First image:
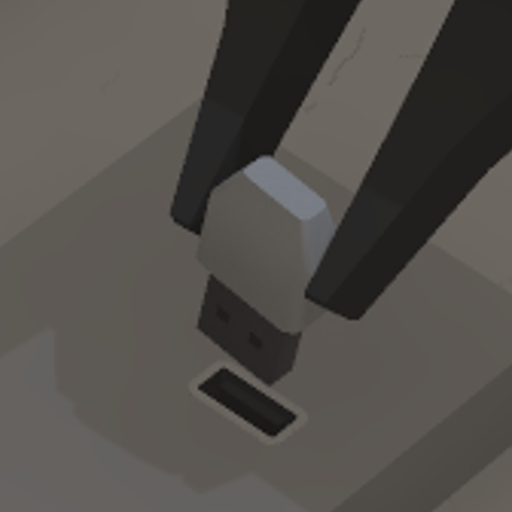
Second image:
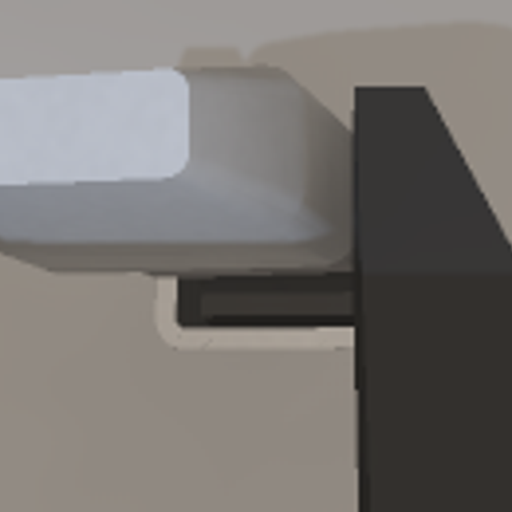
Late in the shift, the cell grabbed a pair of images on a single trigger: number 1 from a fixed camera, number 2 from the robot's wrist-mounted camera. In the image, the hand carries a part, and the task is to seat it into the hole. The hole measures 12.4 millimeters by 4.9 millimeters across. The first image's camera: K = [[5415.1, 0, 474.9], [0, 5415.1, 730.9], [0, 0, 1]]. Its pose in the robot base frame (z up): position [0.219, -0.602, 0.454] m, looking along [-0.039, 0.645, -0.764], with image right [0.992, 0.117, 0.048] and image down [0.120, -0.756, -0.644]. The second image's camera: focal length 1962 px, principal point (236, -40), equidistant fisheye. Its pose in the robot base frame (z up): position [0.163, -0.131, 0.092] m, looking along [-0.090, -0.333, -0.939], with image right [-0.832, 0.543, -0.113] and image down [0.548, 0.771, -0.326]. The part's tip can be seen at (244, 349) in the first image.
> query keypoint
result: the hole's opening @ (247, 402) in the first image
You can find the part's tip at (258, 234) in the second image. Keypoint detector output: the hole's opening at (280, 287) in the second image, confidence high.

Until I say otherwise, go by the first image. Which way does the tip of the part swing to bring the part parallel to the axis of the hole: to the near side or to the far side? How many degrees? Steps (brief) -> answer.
If it were straight, the part would be seen about 44° from end-on
It's seen about 41° from end-on
Its tail end leans 44 - 41 = 3° to the near side, so its tip points to the far side
Answer: near side, 3°
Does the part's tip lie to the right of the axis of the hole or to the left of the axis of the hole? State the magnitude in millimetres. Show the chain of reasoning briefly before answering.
Tip at (244, 349), hole at (247, 402)
Gap along the axis ≈ 10.3 mm
Pushed straight in, it lands at (242, 408)
Its miss has a component of 4.8 px left
Scale that way ≈ 8.27 px/mm
Offset = 4.8 / 8.27 = 0.6 mm
Answer: left, 0.6 mm
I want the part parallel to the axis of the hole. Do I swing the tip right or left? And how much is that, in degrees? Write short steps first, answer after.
Tip at (244, 349)
20 mm back along its center line: (271, 240)
If it were straight, that would be at (246, 229)
The difference has a component of 25.2 px right
At about 8.58 px/mm, that's 25.2 / 8.58 = 2.9 mm
Its tail end leans asin(2.9 / 20) = 8° that way, so its tip points left
Answer: right, 8°
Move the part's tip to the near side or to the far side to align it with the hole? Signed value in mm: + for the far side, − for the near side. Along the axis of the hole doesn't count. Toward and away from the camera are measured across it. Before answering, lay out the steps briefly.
Tip at (244, 349), hole at (247, 402)
Gap along the axis ≈ 10.3 mm
Pushed straight in, it lands at (242, 408)
Its miss has a component of 6.3 px to the near side
Scale that way ≈ 6.0 px/mm
Offset = 6.3 / 6.0 = 1.0 mm
Answer: 1.0
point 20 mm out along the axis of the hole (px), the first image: (250, 285)
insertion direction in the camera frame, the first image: [-0.05, 0.64, 0.76]
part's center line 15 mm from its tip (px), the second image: (176, 188)
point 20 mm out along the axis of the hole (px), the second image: (243, 220)
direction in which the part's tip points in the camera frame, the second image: [0.27, 0.28, 0.92]
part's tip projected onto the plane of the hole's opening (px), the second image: (276, 268)
